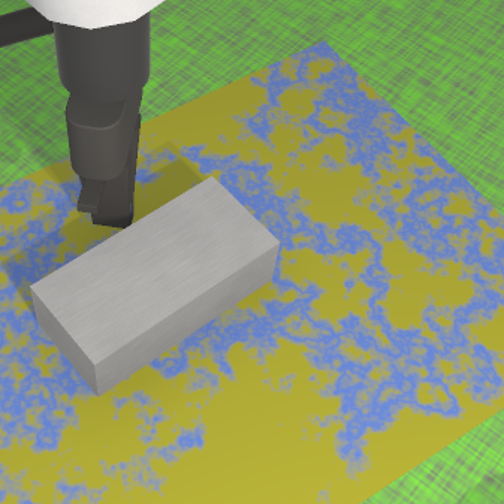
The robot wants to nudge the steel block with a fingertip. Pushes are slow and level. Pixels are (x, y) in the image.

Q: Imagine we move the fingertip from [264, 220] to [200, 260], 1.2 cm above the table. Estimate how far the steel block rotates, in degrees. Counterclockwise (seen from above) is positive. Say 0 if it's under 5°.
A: 0

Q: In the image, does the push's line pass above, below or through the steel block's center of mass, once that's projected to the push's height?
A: Through it

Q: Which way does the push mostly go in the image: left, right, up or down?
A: left
